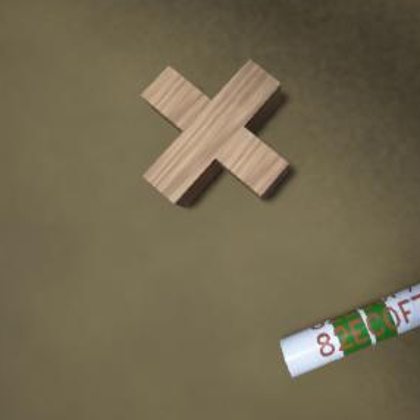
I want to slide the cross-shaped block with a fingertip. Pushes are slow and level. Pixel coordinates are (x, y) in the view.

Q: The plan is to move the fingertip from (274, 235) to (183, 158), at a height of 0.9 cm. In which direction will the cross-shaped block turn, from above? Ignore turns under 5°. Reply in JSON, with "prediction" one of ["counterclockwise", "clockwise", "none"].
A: {"prediction": "clockwise"}
